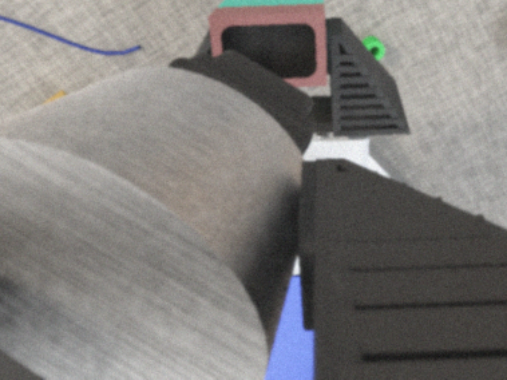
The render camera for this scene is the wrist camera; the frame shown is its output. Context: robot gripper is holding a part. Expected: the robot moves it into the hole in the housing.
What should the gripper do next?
Swing the part's back end 10 deg right and 6 deg away from the camera, pivoting on its tip. Turn it 32 deg counterclockwise, as seen from its back end. Shift the part 3.4 mm toward the camera. Then push it straight in.

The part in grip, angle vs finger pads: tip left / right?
Right

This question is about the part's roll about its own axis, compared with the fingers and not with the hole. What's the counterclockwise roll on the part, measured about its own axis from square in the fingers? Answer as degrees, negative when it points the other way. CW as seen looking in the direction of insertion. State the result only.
-32
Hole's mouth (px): (269, 52)
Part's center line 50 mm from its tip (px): (180, 180)
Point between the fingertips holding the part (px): (181, 199)
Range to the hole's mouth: 14.4 cm
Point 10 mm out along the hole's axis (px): (266, 62)
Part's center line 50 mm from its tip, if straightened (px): (223, 219)
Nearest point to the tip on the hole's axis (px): (259, 84)
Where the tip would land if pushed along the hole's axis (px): (269, 62)
